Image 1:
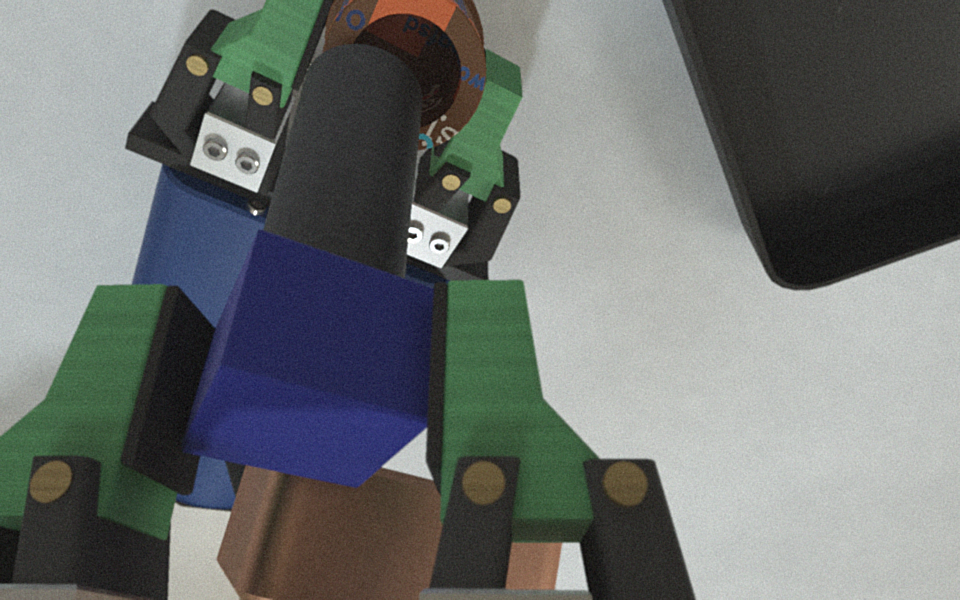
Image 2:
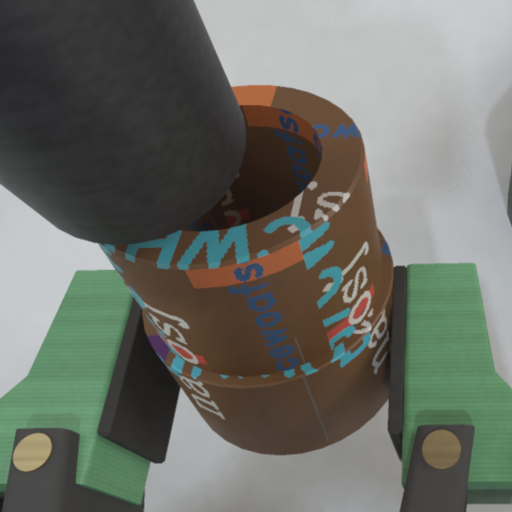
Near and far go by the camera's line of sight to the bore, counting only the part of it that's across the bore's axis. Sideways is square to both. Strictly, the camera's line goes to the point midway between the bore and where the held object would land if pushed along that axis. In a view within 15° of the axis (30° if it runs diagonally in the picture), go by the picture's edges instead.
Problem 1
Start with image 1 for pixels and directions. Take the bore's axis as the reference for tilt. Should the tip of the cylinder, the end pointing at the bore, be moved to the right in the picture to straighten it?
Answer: No
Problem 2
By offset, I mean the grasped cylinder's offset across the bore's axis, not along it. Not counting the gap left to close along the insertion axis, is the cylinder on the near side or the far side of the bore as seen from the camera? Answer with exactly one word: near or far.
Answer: far
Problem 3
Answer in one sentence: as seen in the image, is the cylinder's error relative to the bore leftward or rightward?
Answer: Its error is leftward.
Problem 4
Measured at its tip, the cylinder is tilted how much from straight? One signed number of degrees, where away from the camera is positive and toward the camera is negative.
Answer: -20.1°
